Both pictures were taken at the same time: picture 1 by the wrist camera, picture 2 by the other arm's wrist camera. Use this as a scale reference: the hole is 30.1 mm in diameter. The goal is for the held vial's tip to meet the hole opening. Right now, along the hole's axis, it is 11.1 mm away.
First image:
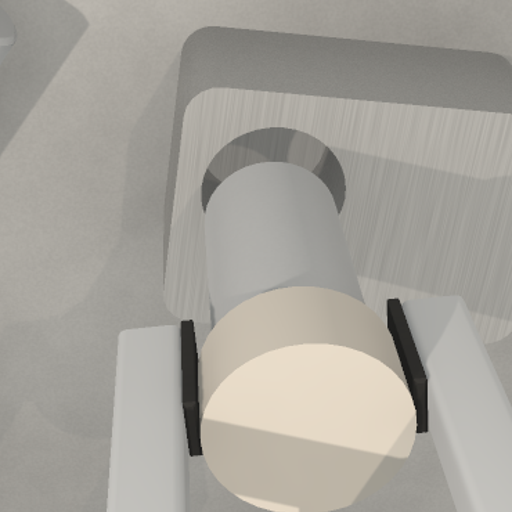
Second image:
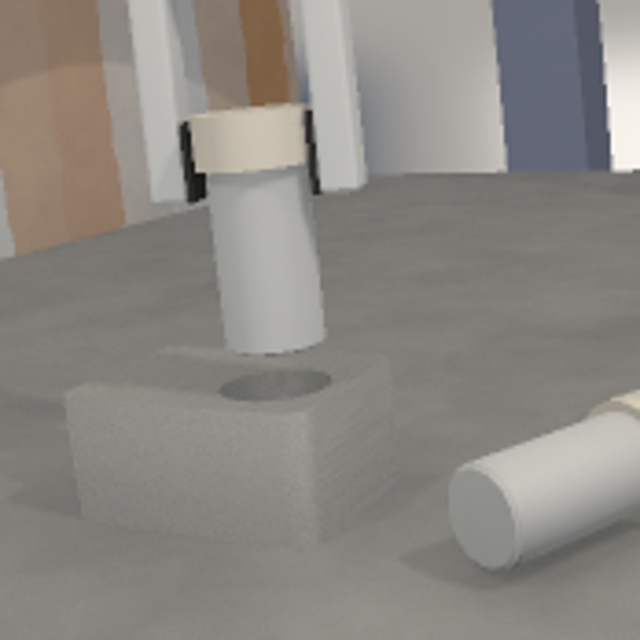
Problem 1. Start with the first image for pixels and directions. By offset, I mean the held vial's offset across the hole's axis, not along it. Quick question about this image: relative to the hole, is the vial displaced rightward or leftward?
It's displaced leftward.

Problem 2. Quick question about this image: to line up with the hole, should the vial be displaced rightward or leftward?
It should be displaced rightward.

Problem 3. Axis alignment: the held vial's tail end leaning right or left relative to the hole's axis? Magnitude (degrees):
0°

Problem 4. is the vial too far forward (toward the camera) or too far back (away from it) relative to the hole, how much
too far forward, 0.8 mm
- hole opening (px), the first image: (273, 193)
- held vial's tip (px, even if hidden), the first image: (270, 218)
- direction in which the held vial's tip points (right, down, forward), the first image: [-0.03, -0.41, 0.91]
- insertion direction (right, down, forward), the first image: [-0.03, -0.41, 0.91]
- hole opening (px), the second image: (275, 384)
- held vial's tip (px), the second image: (276, 344)
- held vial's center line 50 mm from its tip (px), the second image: (255, 154)
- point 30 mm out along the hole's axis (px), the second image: (263, 274)
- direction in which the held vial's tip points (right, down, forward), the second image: [0.11, 0.97, 0.20]
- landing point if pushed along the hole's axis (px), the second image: (280, 385)
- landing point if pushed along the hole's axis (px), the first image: (265, 191)

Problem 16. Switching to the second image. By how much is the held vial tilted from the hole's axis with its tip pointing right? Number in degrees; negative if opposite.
0
